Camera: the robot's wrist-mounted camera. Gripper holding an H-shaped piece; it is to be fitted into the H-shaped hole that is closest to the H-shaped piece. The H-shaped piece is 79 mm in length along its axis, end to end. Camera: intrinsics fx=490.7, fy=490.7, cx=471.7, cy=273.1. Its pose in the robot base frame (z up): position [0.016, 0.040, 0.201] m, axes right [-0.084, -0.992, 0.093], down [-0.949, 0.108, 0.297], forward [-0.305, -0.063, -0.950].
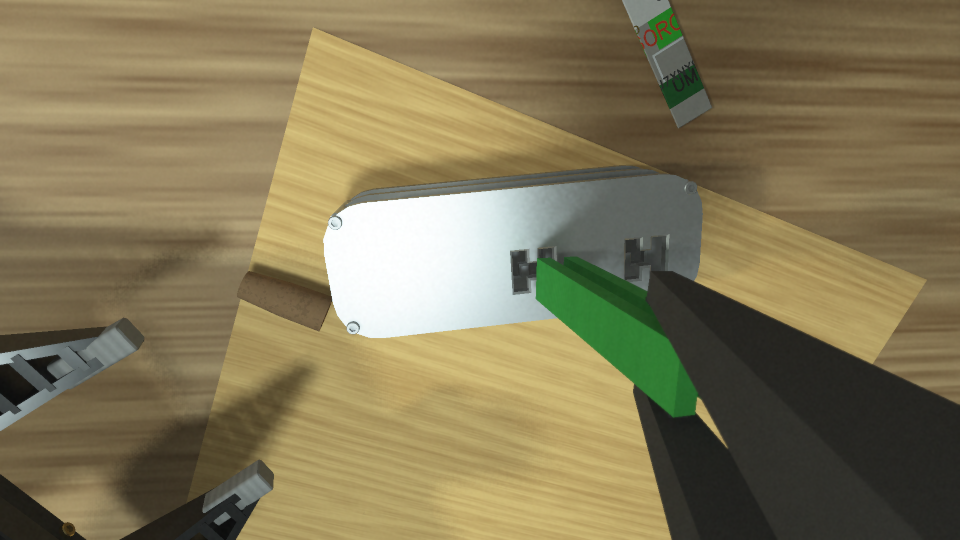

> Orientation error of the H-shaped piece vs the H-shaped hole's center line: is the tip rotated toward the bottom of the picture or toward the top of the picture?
down
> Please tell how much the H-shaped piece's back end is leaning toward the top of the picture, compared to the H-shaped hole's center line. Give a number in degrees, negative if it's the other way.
3.4
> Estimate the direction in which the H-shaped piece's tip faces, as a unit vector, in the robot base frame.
[-0.05, 0.12, -0.99]
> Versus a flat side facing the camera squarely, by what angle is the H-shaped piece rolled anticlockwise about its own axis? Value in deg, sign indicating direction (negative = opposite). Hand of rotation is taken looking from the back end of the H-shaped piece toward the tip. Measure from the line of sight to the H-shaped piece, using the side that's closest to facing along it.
33.9
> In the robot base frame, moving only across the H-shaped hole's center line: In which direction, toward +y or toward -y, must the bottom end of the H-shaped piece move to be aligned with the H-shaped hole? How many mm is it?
+y, 6.2 mm
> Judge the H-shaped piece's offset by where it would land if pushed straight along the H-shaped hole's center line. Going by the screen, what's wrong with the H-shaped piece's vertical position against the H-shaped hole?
It's low
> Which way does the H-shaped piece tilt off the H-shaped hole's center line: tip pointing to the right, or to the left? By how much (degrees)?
left, 6.7 degrees
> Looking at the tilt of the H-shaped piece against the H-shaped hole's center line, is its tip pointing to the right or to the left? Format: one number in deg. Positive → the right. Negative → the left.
-6.7
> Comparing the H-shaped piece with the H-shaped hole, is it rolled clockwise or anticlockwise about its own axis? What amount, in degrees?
clockwise, 5.3 degrees
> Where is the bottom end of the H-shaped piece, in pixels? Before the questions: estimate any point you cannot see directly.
(556, 277)
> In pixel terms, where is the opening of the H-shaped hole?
(534, 270)
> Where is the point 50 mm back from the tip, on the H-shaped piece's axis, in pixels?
(631, 326)
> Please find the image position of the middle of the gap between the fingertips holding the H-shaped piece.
(649, 330)
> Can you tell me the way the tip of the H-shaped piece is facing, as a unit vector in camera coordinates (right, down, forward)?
[-0.21, -0.24, 0.95]
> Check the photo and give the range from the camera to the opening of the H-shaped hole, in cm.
17.6 cm
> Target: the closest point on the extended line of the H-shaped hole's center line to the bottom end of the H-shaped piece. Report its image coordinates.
(538, 276)
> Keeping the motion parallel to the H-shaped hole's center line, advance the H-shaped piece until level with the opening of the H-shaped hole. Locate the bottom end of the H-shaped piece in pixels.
(551, 272)
